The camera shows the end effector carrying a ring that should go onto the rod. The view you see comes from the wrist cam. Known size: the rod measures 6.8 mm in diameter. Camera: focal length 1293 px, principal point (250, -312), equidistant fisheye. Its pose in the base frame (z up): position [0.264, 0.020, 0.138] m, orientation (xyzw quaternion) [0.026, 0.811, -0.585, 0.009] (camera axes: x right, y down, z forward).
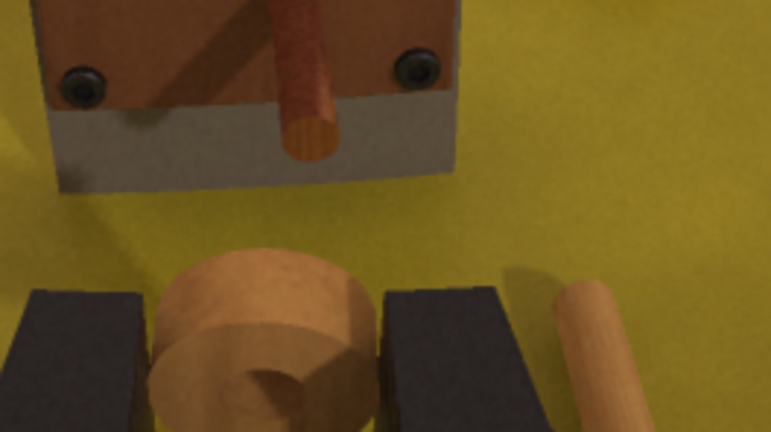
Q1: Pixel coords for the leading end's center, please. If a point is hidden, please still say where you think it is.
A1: (267, 321)

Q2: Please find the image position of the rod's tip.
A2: (310, 140)

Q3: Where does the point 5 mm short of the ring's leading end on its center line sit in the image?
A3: (265, 361)

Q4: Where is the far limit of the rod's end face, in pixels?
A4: (312, 162)

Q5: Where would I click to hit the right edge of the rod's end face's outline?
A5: (340, 137)

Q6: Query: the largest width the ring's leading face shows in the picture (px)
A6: 219 px

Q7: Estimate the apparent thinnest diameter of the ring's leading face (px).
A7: 141 px

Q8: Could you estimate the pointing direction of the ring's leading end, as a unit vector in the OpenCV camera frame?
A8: [0.04, -0.34, 0.94]

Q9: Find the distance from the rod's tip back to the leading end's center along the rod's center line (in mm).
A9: 34 mm

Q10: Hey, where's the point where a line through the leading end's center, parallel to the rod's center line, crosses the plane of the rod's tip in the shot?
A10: (254, 105)

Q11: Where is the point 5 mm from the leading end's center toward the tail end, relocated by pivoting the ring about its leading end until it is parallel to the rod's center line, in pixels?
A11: (269, 360)

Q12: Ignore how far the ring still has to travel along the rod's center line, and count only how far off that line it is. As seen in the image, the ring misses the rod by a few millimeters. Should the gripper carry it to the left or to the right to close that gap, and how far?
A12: To the right, 6 mm

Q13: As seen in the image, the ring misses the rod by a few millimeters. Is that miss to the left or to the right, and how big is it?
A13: To the left, 6 mm

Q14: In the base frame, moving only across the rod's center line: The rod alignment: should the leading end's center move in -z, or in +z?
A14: -z

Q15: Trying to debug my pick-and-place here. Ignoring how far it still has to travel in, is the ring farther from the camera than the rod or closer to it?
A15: Closer

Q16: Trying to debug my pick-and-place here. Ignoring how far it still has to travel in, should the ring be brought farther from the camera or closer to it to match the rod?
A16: Farther

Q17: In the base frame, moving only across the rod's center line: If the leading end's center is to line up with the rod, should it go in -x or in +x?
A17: -x

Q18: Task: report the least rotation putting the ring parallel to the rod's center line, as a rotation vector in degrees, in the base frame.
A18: [1, 0, 4]

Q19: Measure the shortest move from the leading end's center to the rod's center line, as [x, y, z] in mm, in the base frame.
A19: [-6.3, 0.0, -5.5]

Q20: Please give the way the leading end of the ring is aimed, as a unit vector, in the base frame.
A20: [-0.08, -1.00, 0.02]

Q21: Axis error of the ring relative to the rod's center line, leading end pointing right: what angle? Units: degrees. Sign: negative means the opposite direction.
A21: 4.5

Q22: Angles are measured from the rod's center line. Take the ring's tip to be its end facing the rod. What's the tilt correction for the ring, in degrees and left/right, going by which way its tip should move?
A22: 4.5° left
